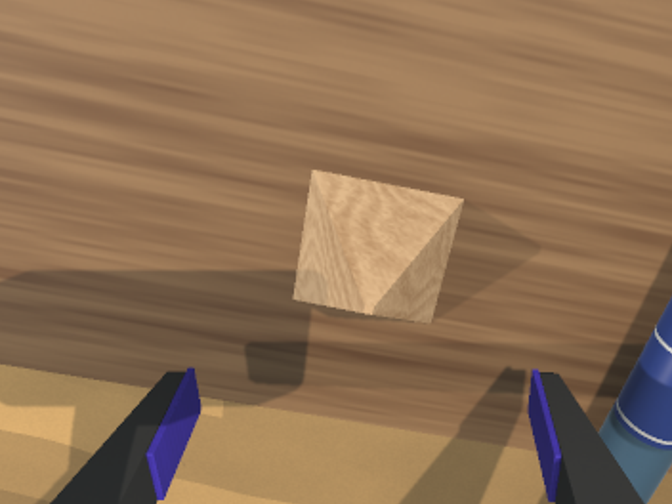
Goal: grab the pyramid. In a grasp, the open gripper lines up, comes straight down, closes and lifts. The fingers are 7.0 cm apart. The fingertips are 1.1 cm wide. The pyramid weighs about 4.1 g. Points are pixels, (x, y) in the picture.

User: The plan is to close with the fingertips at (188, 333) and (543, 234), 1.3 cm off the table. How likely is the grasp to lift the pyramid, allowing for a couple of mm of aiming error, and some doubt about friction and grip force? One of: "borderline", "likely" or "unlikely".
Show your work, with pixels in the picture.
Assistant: Way in: clear.
The fingers overlap it by 0.8 cm from their tips.
They meet a corner or a slope.
That's too steep for friction to hold.
Answer: unlikely
